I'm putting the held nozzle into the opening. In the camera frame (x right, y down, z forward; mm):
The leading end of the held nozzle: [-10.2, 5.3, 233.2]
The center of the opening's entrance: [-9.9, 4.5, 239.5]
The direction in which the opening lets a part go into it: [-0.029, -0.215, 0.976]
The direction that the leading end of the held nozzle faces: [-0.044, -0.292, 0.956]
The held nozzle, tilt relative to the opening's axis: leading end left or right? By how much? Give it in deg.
left, 1°
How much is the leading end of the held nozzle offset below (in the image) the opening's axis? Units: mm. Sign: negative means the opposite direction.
-0.6
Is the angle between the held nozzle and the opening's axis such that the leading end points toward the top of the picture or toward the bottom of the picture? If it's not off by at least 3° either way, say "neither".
up
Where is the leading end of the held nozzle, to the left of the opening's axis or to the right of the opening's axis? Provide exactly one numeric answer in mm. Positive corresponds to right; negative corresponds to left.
-0.5
